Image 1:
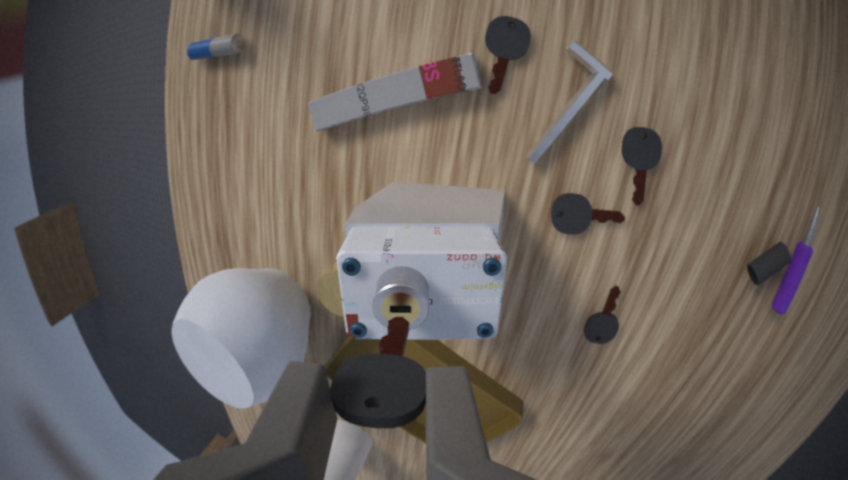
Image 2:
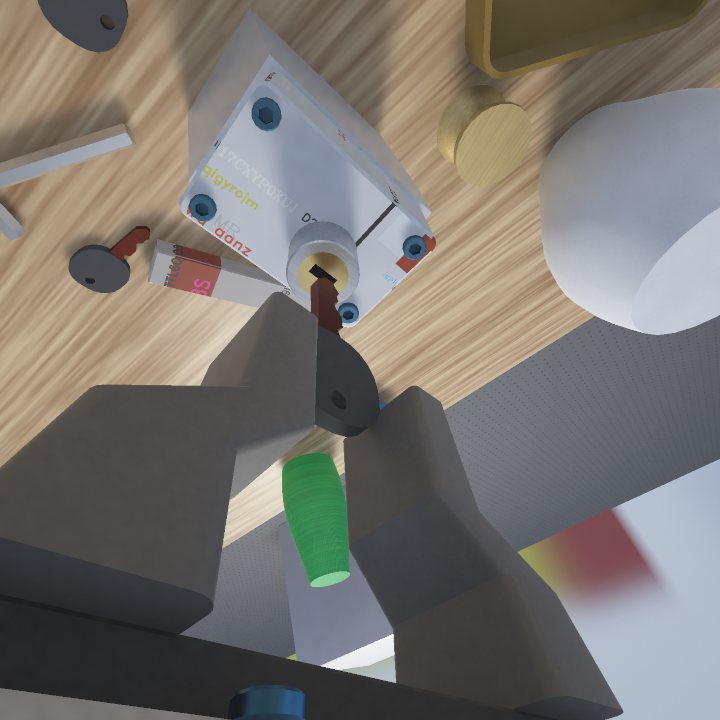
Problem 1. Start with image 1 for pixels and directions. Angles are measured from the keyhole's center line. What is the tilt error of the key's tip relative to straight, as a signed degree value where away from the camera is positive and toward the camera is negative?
+3°
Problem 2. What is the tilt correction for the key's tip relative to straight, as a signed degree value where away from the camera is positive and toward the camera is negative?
-3°
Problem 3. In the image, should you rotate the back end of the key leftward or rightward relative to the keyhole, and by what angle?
Rightward, 6°
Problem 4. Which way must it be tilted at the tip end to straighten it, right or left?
left
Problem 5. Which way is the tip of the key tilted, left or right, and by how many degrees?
Right, 6 degrees
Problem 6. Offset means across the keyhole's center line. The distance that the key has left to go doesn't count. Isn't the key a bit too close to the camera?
No
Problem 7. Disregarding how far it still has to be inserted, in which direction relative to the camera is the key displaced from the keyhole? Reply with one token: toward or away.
away
